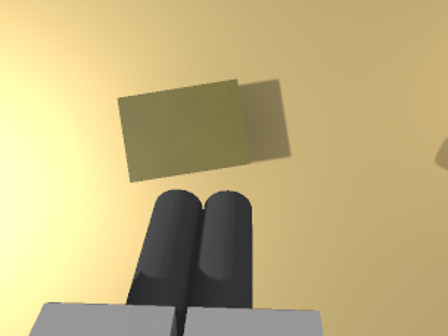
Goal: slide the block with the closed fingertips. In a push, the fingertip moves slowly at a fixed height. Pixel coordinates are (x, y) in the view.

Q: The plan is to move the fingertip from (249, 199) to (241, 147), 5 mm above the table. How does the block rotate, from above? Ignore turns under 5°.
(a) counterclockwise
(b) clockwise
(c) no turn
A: a
